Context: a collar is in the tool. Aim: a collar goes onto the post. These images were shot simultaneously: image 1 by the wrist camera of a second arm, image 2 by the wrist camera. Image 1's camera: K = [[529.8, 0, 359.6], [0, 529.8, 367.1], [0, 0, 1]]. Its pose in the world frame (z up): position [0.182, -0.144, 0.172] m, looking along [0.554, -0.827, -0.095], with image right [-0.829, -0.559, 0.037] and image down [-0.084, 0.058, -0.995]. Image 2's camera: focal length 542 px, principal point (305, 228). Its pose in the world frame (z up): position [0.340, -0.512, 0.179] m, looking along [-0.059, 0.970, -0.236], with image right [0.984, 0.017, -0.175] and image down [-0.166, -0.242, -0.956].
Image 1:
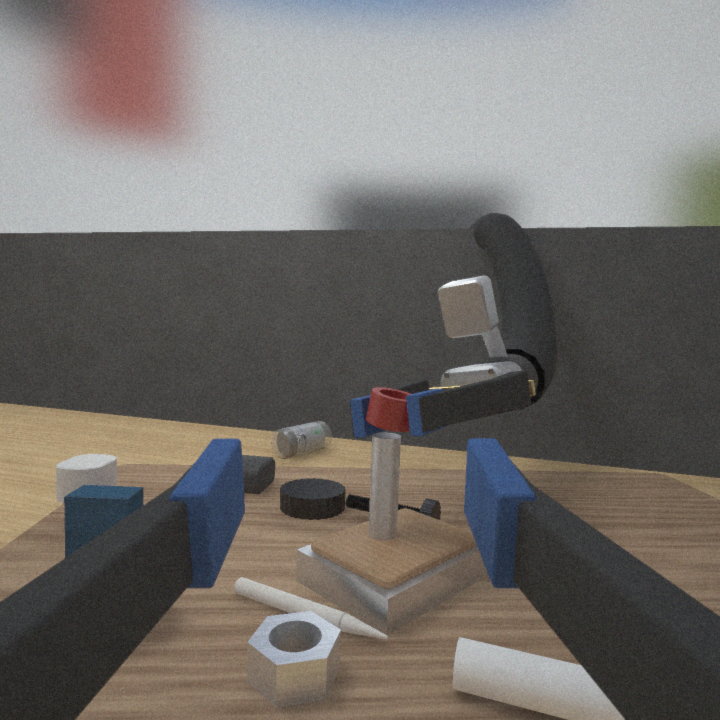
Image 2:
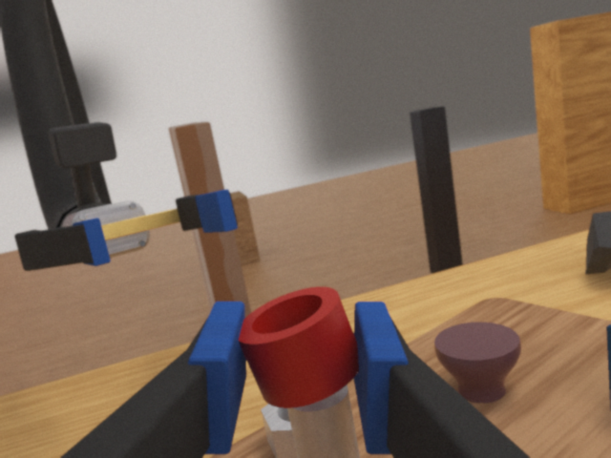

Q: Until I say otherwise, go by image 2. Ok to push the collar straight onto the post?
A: Not yet. Tilt the collar's rear end 10 deg right, pivoting on its leading end. Move the collar 1.9 mm to the far side. Then slide it straight on.
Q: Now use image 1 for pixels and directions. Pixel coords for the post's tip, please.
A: (386, 435)
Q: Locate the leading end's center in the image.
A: (389, 423)
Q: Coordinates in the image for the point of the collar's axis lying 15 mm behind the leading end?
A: (394, 398)
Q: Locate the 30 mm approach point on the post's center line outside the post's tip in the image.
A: (389, 381)
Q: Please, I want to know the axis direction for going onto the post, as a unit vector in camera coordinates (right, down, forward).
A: [-0.04, 0.99, 0.10]
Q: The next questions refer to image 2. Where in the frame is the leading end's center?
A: (312, 374)
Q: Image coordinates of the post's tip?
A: (316, 393)
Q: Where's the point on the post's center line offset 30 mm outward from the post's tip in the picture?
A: (295, 280)
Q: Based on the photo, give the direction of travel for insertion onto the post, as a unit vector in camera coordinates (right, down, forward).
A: [0.17, 0.96, 0.24]
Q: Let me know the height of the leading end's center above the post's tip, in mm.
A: 6.3 mm
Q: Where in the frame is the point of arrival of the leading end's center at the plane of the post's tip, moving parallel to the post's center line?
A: (316, 397)
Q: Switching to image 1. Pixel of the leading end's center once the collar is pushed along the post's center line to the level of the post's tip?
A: (388, 435)
